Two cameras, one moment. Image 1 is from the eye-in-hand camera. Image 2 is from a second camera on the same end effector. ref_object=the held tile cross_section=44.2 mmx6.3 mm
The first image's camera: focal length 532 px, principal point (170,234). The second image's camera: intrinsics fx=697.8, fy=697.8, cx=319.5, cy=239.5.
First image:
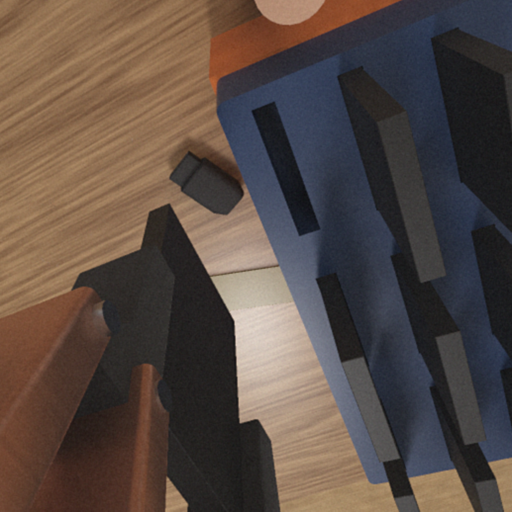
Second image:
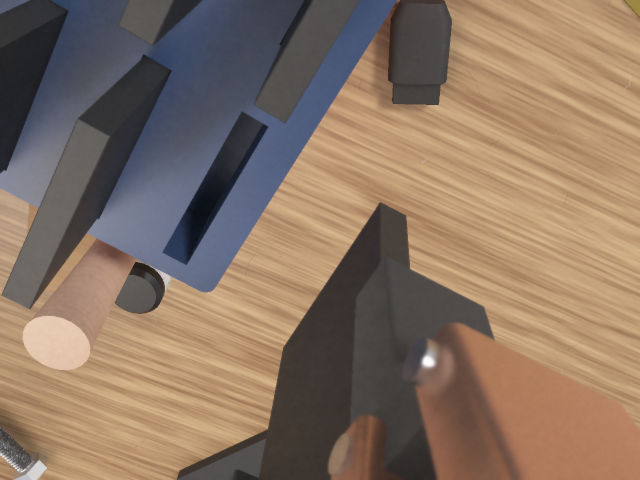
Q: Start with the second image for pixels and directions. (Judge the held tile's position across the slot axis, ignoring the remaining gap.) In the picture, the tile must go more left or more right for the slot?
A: More left
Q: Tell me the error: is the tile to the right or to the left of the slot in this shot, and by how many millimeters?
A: To the right, 34.2 millimeters
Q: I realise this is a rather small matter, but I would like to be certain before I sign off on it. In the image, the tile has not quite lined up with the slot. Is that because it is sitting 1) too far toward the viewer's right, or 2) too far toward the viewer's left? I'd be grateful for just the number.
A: 1
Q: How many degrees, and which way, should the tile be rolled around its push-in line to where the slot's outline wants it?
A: 2.4° clockwise.
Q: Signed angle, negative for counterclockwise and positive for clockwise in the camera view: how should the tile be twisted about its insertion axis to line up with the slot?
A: 2.4°
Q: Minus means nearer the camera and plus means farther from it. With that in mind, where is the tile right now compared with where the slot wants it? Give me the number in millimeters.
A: +1.5 mm
